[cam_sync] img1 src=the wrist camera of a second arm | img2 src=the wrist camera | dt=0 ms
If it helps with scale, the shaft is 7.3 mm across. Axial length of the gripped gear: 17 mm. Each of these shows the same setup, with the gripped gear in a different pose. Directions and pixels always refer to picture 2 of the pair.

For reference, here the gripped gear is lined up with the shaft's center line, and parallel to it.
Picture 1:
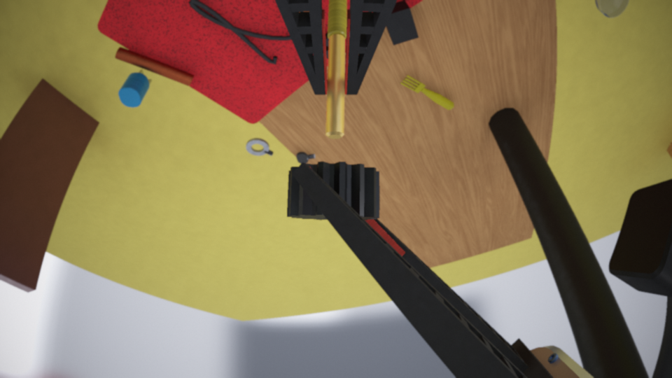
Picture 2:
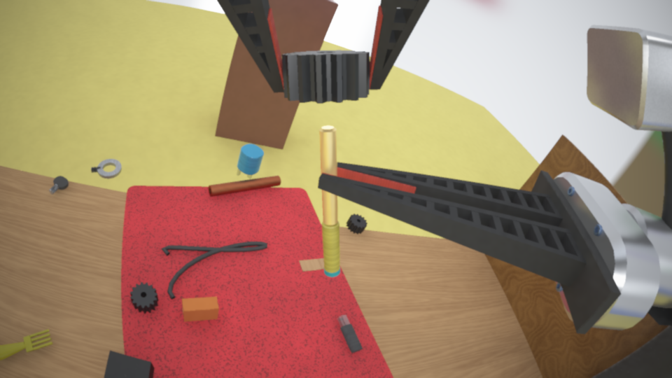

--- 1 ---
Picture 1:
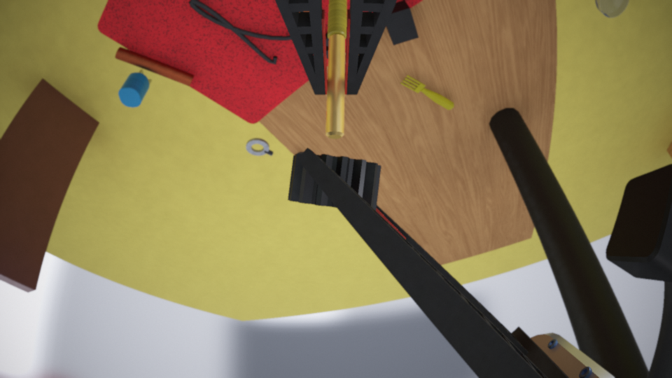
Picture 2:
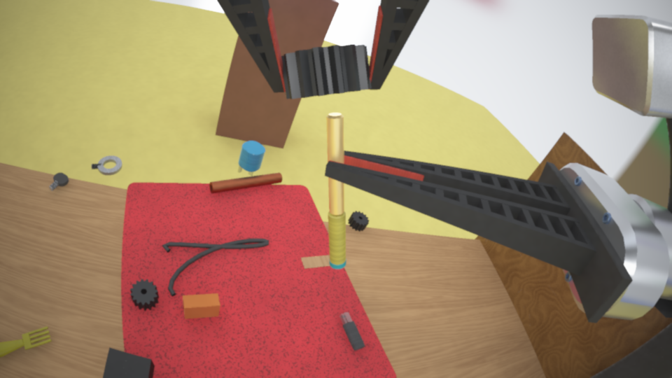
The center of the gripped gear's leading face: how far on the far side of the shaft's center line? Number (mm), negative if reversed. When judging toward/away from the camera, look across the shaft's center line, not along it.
-1

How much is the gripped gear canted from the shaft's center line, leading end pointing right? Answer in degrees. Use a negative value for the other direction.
6

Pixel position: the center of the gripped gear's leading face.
x=328, y=92

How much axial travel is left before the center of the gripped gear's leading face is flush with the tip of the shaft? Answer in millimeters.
9 mm
